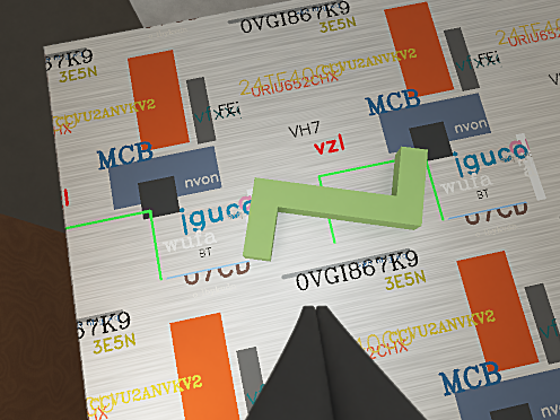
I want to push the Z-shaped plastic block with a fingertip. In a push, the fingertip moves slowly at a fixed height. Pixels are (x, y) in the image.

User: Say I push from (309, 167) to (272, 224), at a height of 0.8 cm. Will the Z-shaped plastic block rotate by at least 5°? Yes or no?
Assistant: Yes
